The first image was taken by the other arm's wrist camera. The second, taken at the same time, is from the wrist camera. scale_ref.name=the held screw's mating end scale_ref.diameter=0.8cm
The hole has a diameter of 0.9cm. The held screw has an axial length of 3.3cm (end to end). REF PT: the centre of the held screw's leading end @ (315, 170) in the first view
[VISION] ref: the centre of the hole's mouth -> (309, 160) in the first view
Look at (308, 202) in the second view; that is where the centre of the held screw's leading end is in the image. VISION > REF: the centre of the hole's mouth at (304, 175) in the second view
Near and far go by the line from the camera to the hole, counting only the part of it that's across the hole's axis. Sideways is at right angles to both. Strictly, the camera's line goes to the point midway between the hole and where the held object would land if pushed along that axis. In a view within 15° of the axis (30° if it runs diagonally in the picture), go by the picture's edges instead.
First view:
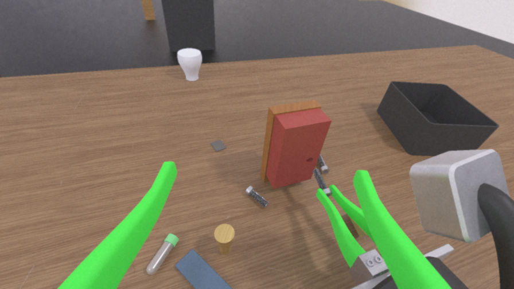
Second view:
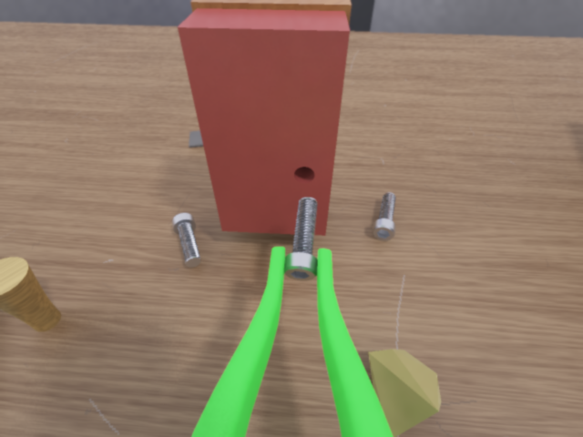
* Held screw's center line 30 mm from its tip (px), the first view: (326, 193)
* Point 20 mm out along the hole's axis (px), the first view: (318, 172)
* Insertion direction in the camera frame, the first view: [-0.35, -0.65, 0.68]
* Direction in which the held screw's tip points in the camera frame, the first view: [-0.27, -0.80, 0.54]
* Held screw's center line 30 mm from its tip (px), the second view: (300, 268)
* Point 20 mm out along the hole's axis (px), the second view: (303, 206)
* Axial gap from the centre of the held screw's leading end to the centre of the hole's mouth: 11.9 mm
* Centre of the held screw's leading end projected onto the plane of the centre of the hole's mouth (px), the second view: (308, 184)
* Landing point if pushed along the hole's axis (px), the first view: (310, 162)
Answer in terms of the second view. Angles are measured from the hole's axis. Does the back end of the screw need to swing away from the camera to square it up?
No
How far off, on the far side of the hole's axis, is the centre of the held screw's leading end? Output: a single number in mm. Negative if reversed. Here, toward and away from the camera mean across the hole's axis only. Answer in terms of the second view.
5.0
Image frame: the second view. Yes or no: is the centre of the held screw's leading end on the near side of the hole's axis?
No
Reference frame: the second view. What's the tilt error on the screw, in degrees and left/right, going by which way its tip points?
4° right
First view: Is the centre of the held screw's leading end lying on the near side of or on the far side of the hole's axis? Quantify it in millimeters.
Far side, 5.2 mm
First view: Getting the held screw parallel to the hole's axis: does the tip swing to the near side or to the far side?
Far side
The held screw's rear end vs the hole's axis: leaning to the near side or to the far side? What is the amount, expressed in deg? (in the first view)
Far side, 8°
